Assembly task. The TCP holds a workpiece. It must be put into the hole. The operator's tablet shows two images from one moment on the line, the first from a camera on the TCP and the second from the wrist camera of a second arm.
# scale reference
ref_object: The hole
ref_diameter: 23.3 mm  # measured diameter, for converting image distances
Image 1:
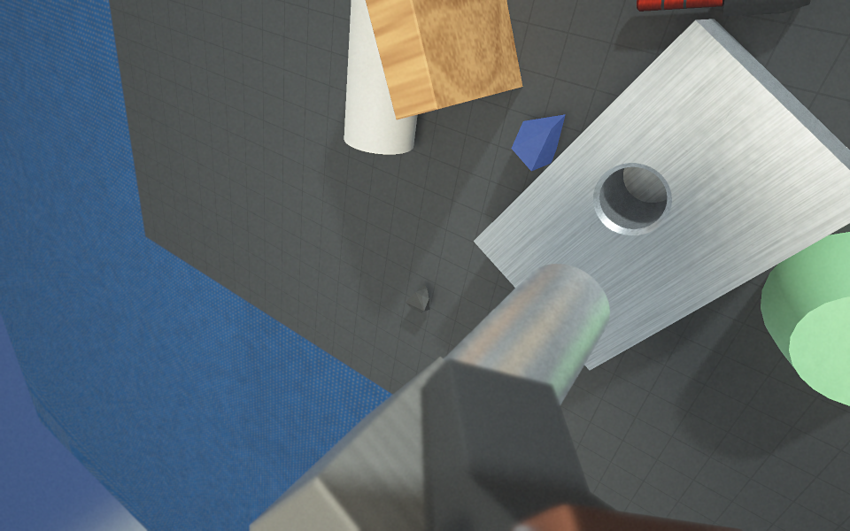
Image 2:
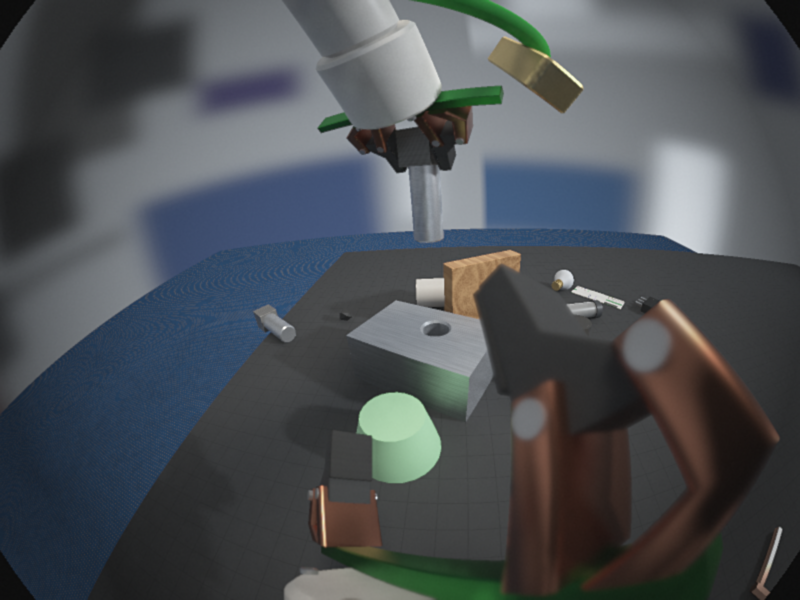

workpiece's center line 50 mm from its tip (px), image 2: (424, 171)

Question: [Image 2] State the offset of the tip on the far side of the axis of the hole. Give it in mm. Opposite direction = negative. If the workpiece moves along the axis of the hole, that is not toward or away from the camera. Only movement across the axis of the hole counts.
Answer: -4

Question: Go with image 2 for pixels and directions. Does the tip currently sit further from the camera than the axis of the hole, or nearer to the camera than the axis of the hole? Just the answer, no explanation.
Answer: nearer
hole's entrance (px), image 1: (630, 200)
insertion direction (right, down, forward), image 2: [0.09, 0.90, 0.44]
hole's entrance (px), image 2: (435, 328)
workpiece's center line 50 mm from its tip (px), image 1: (464, 430)
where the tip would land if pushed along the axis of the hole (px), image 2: (433, 330)
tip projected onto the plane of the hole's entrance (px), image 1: (639, 209)
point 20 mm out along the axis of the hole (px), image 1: (616, 216)
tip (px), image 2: (428, 239)
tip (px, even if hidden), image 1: (564, 303)

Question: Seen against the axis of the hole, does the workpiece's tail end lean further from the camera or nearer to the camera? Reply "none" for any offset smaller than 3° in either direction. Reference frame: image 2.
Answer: none
